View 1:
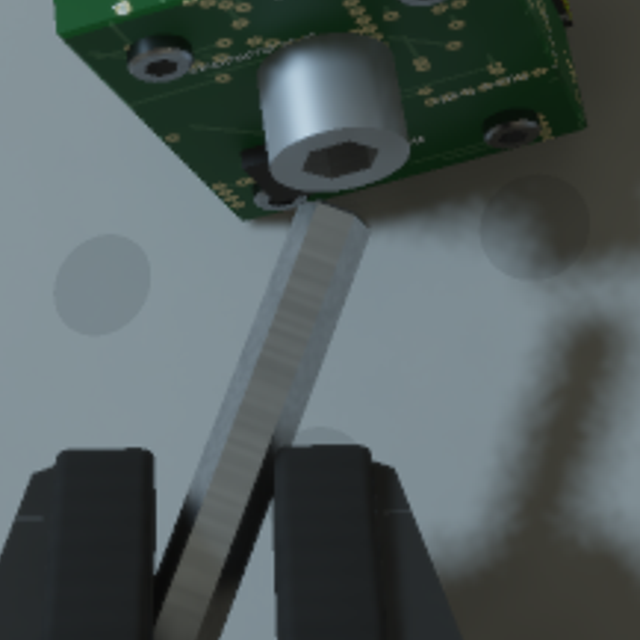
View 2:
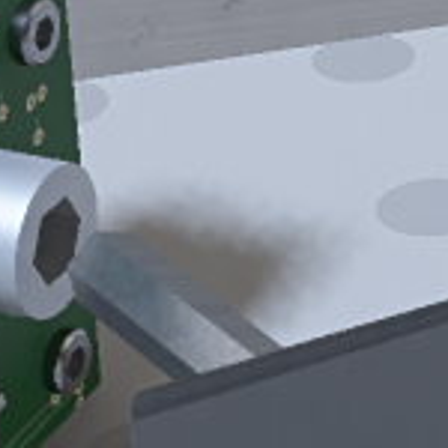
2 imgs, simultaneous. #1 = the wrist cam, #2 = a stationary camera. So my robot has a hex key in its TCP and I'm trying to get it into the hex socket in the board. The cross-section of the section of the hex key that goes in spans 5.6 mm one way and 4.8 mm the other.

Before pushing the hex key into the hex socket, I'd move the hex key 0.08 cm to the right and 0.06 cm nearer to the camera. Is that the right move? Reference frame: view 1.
No. Tilt the hex key's rear end 29° to the right and 8° nearer to the camera, pivoting on its leading end. Roll it 21° anticlockwise, as seen from its rear end. Then make that move, and slide it straight in.
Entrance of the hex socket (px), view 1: (340, 160)
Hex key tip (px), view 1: (337, 213)
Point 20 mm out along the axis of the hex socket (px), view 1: (383, 425)
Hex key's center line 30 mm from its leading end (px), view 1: (181, 621)
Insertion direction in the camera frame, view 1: [-0.14, -0.86, 0.49]
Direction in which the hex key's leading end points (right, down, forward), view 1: [0.35, -0.88, 0.32]
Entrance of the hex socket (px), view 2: (57, 241)
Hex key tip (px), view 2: (100, 264)
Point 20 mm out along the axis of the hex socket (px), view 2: (332, 295)
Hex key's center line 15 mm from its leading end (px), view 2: (224, 361)
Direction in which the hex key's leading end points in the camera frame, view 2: [-0.65, -0.27, 0.71]
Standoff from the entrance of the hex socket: 0.38 cm
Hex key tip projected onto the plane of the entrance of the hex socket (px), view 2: (49, 254)
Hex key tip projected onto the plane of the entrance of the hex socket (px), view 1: (329, 165)
